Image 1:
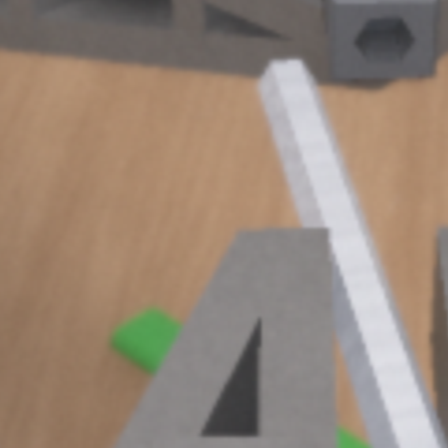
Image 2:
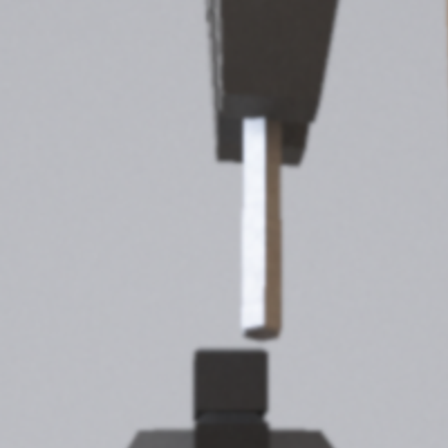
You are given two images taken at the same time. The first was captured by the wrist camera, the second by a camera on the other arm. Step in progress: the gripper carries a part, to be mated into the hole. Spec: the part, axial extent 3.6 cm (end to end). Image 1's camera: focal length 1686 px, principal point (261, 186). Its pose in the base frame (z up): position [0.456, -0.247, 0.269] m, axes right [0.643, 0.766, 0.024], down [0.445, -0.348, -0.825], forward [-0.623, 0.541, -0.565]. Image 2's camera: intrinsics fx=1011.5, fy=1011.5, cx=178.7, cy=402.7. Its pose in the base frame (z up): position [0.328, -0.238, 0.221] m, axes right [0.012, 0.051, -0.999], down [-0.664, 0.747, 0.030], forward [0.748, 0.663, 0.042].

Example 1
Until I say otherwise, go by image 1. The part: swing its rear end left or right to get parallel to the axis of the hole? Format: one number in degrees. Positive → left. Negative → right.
9
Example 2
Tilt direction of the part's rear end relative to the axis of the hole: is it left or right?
Right
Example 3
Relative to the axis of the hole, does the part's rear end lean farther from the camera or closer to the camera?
Farther
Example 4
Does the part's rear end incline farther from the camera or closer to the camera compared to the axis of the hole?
Farther
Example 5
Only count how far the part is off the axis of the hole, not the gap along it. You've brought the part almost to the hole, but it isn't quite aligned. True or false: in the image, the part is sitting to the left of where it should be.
True
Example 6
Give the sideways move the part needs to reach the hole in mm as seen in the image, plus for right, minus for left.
+6 mm
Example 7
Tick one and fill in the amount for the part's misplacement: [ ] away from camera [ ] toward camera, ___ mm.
Away from camera, 2 mm
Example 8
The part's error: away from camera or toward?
Away from the camera.
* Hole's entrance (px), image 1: (384, 41)
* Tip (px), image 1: (285, 79)
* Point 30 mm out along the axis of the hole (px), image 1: (434, 382)
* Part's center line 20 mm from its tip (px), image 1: (358, 294)
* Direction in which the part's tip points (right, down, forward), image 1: [-0.17, -0.60, 0.78]
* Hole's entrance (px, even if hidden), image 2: (229, 355)
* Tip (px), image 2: (261, 335)
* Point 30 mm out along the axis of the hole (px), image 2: (226, 26)
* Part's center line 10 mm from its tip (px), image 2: (262, 221)
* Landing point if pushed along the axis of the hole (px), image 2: (261, 339)
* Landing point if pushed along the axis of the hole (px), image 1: (284, 76)
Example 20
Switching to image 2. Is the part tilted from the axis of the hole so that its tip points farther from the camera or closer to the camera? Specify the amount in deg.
9 degrees closer
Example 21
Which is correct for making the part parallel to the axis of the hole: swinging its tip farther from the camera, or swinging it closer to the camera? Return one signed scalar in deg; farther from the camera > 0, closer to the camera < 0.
9
